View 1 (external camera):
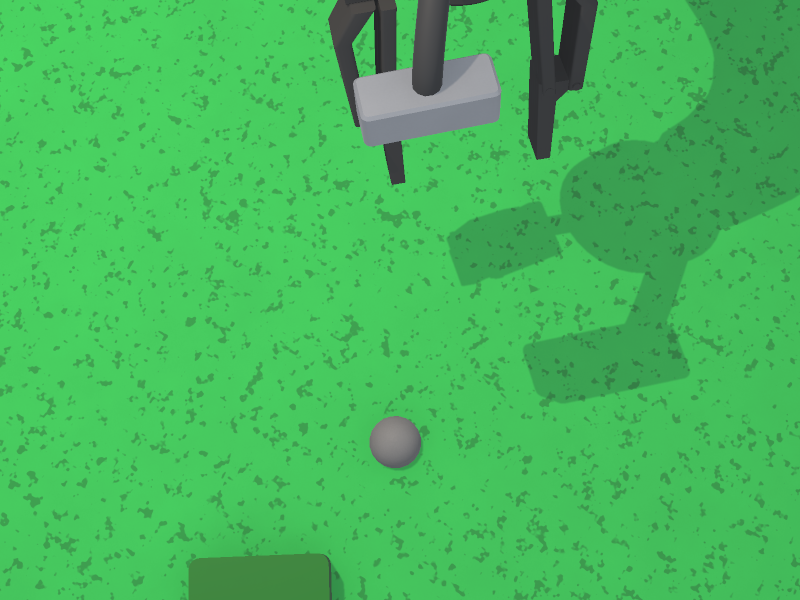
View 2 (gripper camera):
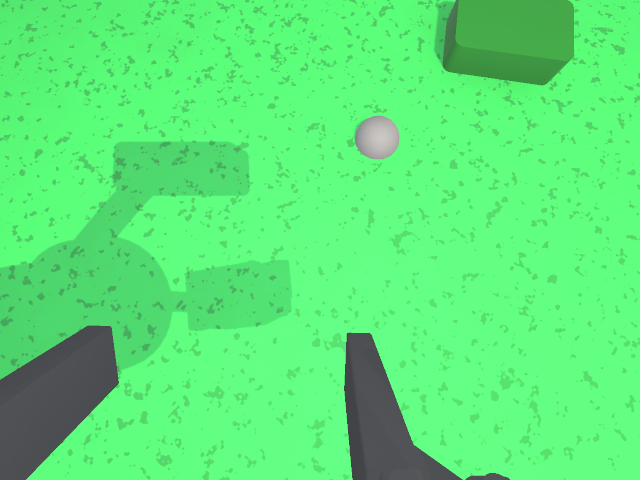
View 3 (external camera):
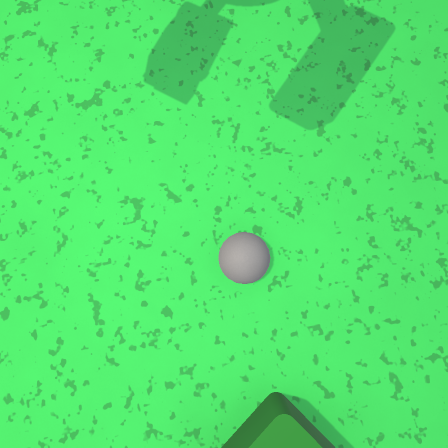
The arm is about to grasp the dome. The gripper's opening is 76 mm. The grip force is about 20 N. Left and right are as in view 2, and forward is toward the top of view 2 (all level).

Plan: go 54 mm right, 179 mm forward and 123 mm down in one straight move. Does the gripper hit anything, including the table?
Yes.
